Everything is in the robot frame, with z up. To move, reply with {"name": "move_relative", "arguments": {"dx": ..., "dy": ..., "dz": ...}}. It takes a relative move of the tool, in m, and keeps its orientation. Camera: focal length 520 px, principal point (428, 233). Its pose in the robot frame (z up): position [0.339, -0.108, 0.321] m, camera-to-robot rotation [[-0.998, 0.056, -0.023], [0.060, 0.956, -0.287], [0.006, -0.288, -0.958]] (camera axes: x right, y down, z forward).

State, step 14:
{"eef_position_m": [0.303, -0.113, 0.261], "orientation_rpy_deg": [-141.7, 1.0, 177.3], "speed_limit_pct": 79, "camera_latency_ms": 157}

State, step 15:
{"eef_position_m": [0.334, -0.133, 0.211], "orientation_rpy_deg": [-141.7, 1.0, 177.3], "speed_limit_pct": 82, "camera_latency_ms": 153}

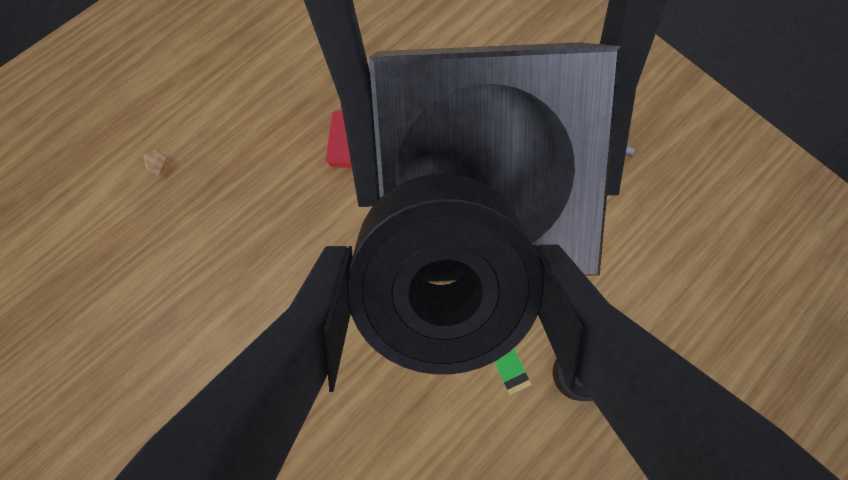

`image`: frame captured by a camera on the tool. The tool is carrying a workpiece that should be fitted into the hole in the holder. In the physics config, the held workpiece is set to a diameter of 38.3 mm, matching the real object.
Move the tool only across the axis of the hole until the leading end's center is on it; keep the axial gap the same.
{"name": "move_relative", "arguments": {"dx": -0.010, "dy": -0.014, "dz": 0.011}}

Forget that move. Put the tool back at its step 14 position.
{"name": "move_relative", "arguments": {"dx": -0.031, "dy": 0.020, "dz": 0.050}}
